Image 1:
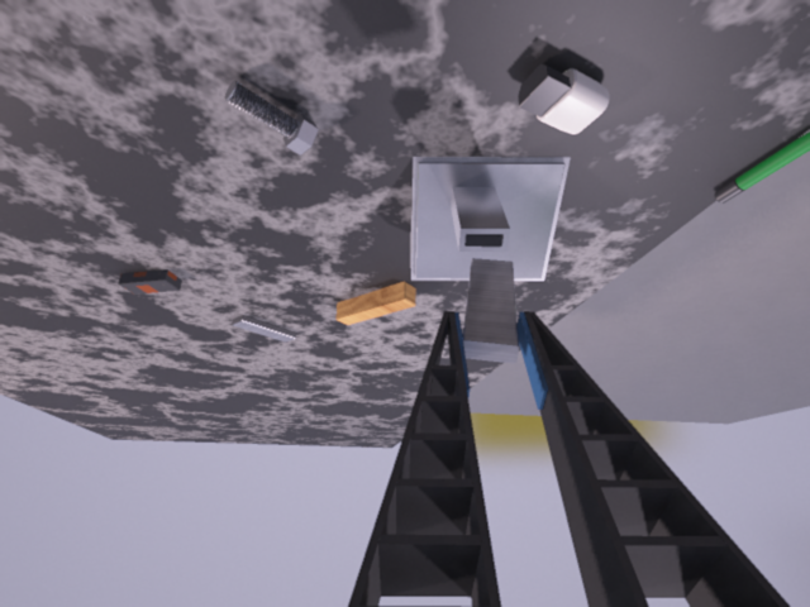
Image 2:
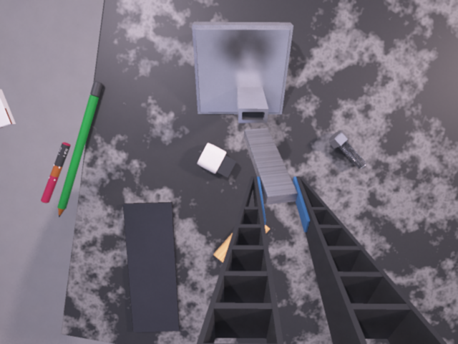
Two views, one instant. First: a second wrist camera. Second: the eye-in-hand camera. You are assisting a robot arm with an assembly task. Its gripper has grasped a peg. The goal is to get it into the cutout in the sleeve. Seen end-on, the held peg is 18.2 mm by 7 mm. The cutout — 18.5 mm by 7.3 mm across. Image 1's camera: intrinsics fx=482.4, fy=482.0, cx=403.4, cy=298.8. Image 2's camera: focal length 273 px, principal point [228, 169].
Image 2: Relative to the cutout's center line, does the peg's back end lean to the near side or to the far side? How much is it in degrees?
9° to the far side
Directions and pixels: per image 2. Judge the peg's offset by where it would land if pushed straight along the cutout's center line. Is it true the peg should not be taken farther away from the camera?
Yes
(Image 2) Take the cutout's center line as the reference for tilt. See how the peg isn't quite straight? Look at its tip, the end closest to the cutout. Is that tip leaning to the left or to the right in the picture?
Left
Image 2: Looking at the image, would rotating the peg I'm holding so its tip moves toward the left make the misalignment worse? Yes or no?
Yes
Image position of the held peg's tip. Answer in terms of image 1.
[491, 266]
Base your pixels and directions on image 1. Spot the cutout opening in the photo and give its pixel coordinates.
[484, 240]
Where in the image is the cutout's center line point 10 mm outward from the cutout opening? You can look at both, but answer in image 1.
[486, 250]
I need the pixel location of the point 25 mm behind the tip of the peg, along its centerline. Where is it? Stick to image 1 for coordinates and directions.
[490, 293]
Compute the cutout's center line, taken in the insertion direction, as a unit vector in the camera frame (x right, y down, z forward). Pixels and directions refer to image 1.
[0.00, -0.59, 0.81]
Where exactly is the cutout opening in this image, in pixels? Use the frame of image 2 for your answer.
[253, 115]
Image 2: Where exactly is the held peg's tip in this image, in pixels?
[255, 132]
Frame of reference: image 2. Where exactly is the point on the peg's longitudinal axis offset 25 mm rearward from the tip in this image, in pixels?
[264, 154]
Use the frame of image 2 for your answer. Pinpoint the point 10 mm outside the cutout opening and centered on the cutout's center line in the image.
[254, 121]
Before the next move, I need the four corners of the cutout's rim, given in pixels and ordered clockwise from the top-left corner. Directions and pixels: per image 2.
[241, 111], [264, 111], [264, 120], [241, 119]
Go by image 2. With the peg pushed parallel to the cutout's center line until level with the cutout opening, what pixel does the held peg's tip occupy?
[253, 117]
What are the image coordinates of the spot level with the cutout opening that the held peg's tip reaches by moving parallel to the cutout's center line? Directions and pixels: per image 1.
[483, 238]
